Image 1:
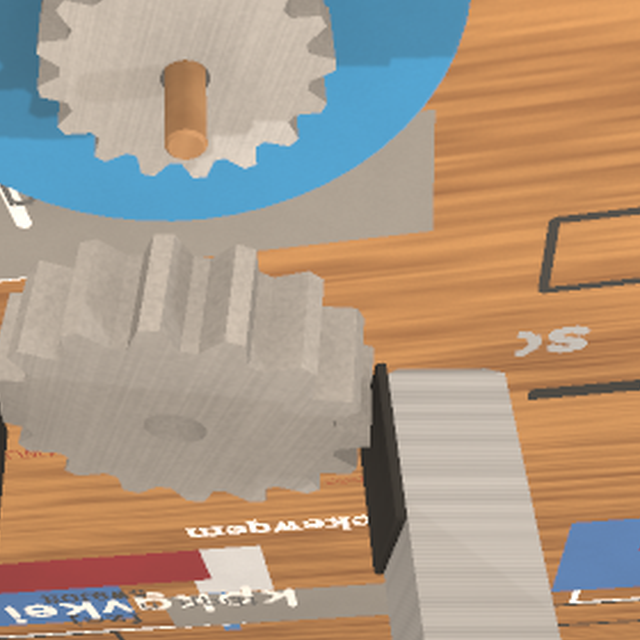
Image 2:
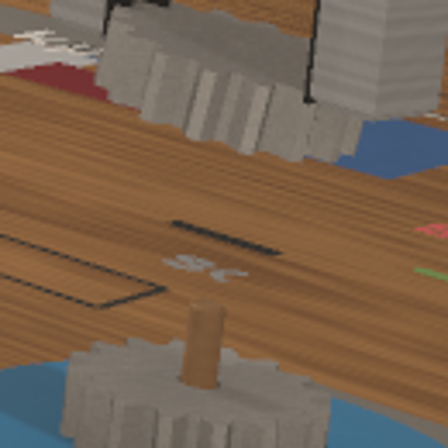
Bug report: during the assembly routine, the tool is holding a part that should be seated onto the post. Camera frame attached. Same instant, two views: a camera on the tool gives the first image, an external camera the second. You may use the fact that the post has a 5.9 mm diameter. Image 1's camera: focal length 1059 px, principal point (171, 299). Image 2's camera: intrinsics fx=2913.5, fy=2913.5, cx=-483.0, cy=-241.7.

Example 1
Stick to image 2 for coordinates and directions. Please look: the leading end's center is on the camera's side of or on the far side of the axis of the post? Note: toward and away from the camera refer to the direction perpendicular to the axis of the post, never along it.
Camera's side
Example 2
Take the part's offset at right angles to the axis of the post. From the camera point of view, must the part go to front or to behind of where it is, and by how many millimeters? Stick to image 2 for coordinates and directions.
To behind, 1.4 mm
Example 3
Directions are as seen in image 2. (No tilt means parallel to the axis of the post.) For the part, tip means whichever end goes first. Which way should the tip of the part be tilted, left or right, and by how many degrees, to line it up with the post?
Right, 7.8 degrees
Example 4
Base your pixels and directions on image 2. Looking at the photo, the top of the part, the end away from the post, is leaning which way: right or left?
right
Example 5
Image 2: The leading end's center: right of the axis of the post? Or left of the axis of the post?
Left
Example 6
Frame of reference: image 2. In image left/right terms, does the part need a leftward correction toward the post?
No
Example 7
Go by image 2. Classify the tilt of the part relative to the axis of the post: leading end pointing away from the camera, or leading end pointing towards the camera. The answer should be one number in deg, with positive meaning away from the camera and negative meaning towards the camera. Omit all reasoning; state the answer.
2.6
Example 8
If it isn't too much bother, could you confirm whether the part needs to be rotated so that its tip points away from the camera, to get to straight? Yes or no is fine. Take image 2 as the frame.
No
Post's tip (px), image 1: (185, 147)
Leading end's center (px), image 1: (187, 341)
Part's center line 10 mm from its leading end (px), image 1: (176, 418)
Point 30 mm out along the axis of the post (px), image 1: (187, 330)
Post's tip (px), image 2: (208, 303)
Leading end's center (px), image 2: (223, 111)
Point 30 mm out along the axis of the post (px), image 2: (229, 126)
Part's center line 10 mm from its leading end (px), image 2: (239, 54)
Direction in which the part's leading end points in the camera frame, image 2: [-0.20, 0.96, 0.20]
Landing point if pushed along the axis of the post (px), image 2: (200, 304)
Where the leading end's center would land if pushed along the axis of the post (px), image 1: (185, 138)
